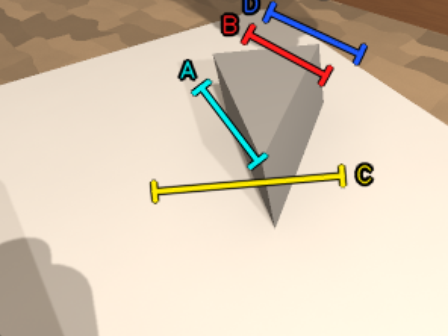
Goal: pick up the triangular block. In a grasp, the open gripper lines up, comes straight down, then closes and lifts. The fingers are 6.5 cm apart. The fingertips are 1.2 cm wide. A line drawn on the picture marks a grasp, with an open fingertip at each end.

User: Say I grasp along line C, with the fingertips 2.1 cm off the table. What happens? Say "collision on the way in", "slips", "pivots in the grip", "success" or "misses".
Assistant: success
